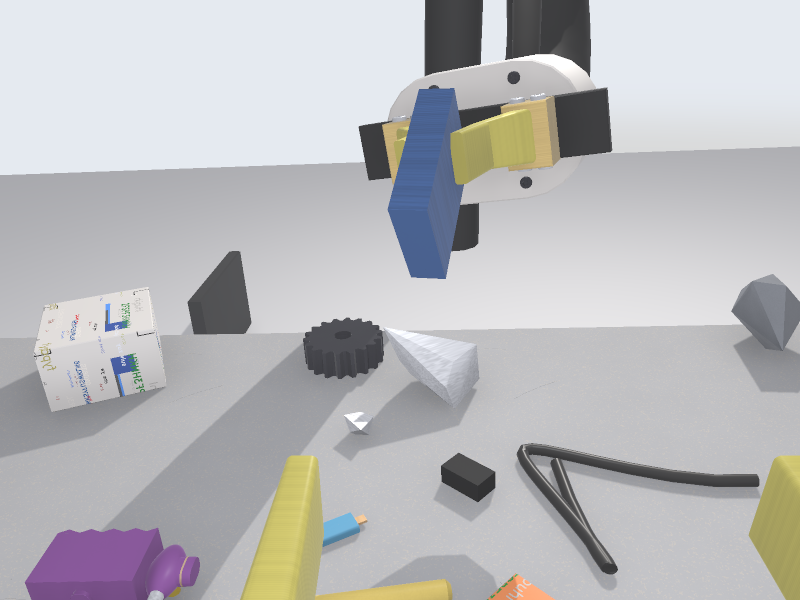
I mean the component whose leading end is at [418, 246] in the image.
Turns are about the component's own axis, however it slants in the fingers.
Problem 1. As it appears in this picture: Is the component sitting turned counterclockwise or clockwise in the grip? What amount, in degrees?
10 degrees clockwise
